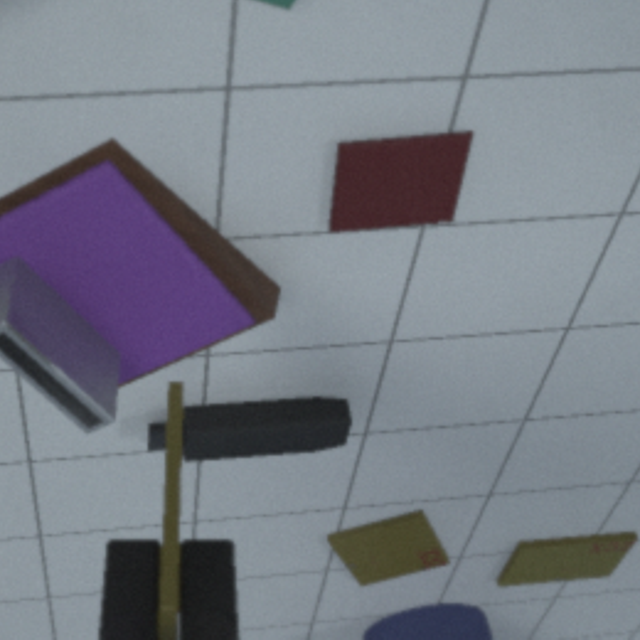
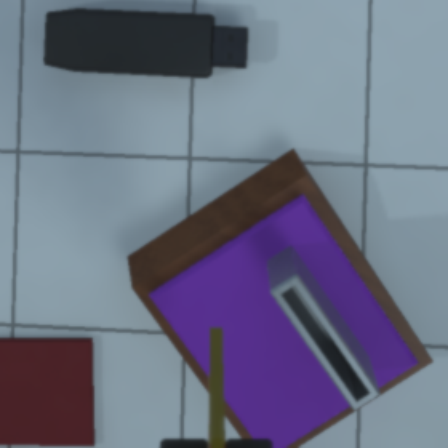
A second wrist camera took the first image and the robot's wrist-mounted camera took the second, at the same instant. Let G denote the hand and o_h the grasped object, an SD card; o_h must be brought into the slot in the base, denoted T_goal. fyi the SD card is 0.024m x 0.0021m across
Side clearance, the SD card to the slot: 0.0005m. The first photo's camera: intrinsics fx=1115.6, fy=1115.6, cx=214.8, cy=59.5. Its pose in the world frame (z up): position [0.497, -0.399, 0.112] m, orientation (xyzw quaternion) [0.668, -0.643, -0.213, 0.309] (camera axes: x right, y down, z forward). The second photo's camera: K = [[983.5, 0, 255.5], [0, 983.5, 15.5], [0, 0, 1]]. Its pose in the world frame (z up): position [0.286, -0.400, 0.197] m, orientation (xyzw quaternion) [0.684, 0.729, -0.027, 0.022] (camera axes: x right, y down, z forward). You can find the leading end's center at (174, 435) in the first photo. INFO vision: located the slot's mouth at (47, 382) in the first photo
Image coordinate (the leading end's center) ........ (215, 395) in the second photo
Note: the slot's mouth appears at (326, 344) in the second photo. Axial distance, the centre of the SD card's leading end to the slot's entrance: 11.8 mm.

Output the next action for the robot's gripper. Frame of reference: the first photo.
Twist the SD card 35 degrees anticlockwise, as seen from its rear end. Move the SD card 19.4 mm to the left and 4.5 mm further from the camera. Then guide it straight in.
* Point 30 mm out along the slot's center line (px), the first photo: (21, 566)
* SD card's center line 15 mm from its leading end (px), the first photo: (171, 532)
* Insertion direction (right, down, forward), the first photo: [-0.01, -0.57, 0.82]
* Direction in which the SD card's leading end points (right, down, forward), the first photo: [0.00, -0.57, 0.82]
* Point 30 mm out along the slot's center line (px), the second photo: (347, 441)
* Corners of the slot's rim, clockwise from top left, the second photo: (280, 294), (294, 284), (370, 393), (356, 402)
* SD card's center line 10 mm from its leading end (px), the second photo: (215, 428)
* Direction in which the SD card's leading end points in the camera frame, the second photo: [-0.04, -0.14, 0.99]
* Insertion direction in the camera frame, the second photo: [-0.04, -0.15, 0.99]
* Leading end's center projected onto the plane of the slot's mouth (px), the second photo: (215, 360)
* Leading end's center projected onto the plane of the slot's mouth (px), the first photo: (176, 370)
